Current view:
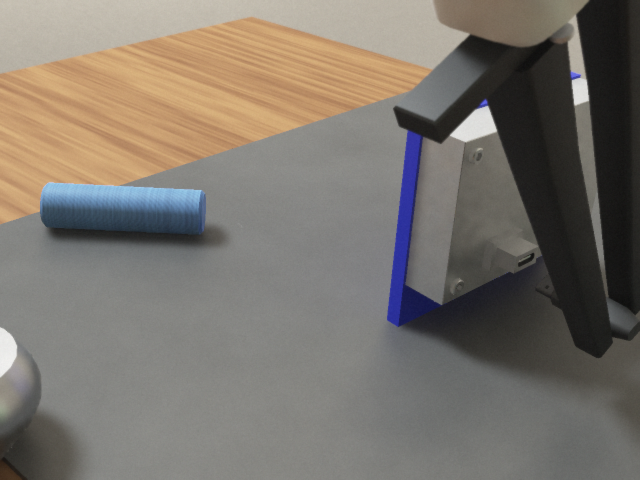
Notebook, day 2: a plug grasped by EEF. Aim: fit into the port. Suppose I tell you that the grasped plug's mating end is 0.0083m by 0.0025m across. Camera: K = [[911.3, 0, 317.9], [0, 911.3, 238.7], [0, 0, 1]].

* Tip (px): (542, 281)
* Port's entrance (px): (526, 259)
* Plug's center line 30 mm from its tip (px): (621, 323)
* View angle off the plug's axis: 61 deg
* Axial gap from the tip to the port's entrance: 7.7 mm
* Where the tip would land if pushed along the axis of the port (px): (523, 271)
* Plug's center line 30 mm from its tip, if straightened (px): (624, 321)
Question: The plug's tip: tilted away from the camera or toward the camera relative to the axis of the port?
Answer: Away
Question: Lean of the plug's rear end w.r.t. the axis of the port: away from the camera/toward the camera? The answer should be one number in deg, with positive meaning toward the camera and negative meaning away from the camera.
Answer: +3
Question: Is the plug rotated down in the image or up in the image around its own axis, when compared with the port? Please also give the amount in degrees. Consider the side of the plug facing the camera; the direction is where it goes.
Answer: Down, 29 deg
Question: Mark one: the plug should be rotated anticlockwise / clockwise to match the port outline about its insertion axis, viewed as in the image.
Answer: clockwise
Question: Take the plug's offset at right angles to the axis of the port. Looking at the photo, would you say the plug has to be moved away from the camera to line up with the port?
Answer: No
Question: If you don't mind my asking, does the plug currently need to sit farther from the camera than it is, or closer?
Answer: closer
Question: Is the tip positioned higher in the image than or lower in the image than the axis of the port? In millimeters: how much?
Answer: Lower, 3.9 mm
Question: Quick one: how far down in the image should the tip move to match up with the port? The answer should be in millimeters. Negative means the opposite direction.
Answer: -3.9
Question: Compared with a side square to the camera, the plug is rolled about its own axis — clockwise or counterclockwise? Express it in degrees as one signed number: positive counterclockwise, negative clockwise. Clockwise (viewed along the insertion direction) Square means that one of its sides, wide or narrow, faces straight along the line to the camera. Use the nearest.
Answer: -28
